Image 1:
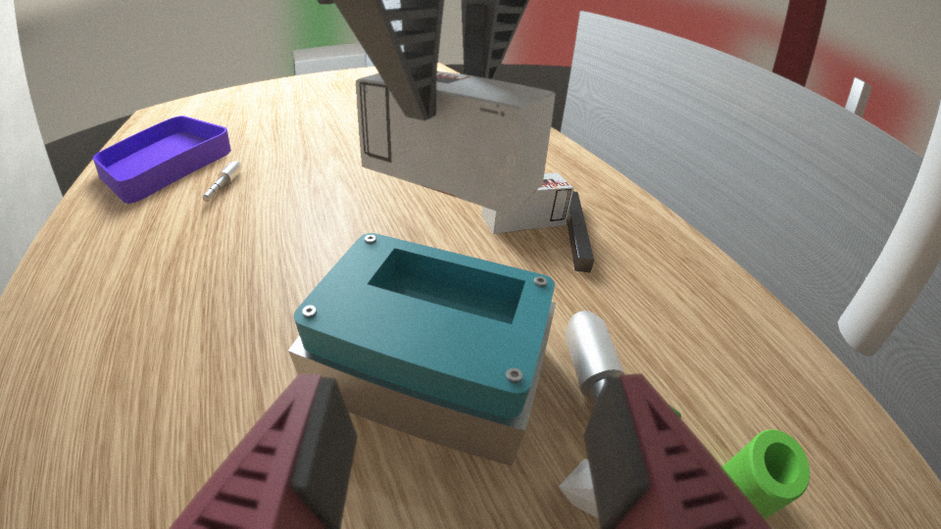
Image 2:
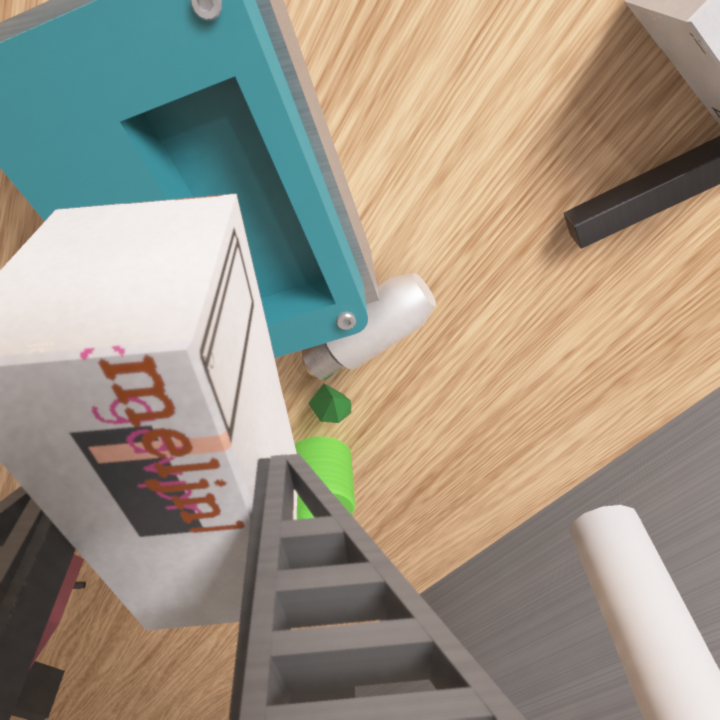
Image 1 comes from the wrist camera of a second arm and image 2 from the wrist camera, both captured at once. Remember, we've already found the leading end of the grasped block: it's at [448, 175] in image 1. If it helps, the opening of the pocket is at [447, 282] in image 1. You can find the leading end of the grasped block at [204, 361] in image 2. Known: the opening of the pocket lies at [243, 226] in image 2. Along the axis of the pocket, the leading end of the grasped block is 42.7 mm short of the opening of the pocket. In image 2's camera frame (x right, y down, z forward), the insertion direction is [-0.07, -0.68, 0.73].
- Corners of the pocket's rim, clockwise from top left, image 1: [394, 247], [525, 280], [511, 324], [366, 284]
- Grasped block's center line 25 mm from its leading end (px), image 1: [450, 92]
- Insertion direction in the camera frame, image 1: [-0.07, 0.78, 0.62]
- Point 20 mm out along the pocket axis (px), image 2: [232, 278]
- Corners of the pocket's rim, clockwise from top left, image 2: [119, 121], [235, 76], [336, 303], [249, 330]
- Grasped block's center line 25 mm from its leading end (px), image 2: [167, 506]
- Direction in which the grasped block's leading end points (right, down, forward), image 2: [-0.06, -0.66, 0.75]
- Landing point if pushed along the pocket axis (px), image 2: [235, 225]
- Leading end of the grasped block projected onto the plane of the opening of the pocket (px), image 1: [444, 284]
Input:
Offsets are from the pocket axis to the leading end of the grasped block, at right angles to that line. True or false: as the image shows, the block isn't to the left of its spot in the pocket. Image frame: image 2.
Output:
False
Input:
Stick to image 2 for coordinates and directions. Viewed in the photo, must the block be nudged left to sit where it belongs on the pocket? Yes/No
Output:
No
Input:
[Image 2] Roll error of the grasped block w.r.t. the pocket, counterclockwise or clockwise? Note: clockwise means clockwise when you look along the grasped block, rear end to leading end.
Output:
Clockwise
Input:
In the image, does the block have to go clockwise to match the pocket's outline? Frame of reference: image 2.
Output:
No.
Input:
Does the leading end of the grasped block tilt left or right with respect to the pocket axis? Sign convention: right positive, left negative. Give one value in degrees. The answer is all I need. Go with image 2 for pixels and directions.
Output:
1
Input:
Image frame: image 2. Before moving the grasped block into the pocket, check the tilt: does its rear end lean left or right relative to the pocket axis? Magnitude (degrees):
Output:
Left, 1°
